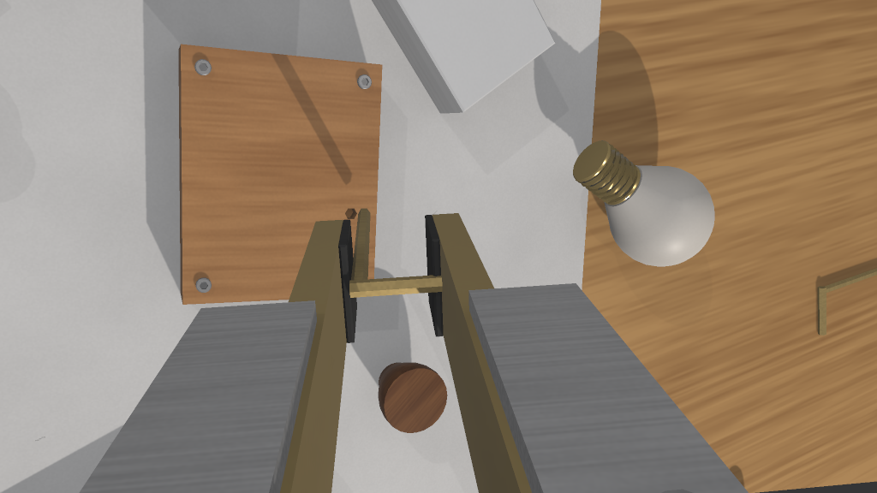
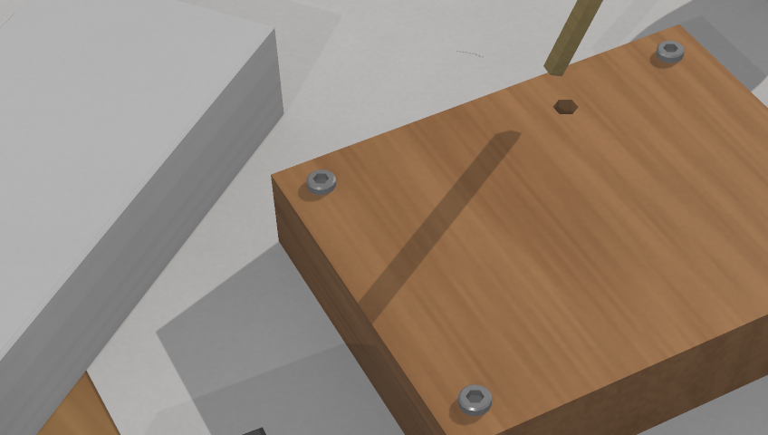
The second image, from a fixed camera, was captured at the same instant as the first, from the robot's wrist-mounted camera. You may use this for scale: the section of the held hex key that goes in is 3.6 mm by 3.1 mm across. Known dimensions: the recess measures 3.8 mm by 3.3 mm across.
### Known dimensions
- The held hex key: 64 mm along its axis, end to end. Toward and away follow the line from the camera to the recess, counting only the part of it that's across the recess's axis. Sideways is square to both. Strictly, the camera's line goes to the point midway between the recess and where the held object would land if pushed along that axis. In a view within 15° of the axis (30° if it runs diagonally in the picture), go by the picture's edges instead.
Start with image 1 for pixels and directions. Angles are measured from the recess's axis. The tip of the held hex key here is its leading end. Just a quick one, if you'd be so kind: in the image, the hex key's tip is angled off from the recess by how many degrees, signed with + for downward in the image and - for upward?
-14°

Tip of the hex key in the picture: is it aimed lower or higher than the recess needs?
higher

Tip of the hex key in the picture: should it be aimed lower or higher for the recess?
lower

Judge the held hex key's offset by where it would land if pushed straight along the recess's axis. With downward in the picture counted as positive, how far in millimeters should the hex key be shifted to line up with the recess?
+1.6 mm

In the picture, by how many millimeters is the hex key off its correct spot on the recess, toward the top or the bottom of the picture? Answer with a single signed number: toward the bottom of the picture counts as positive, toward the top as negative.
-1.6 mm

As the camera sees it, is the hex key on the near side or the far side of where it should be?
the far side

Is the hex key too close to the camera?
No.

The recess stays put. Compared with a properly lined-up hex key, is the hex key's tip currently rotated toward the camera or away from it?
The tip is rotated 14° away from the camera.

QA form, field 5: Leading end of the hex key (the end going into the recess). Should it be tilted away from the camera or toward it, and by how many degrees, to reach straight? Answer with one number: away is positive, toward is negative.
-14°

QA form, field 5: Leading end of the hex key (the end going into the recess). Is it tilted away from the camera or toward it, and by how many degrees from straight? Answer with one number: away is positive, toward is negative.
14°

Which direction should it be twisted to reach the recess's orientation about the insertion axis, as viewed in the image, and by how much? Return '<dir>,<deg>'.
clockwise,7

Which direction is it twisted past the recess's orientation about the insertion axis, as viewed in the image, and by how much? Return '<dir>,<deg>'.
counterclockwise,7
